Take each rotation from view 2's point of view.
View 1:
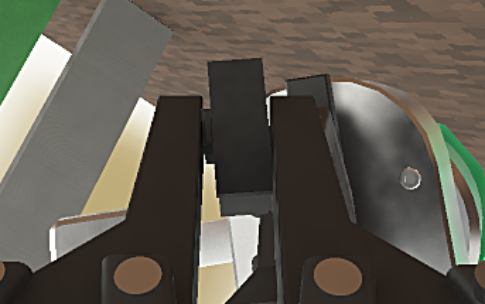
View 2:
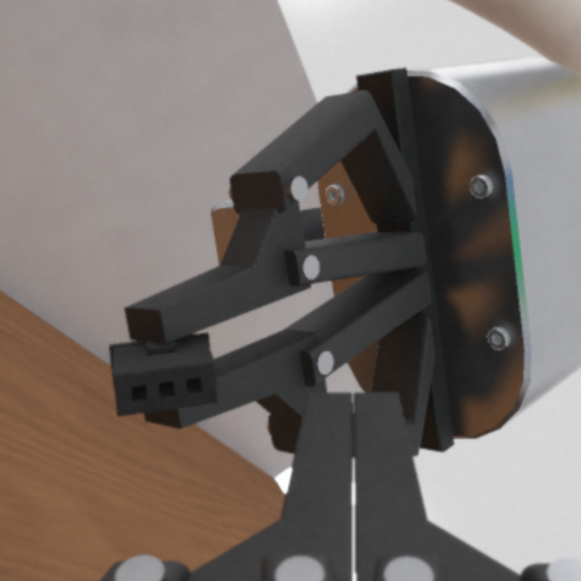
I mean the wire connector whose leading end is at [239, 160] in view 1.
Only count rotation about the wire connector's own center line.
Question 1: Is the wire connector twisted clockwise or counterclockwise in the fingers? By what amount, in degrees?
Clockwise, 4 deg

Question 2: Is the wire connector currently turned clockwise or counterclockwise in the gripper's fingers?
Clockwise
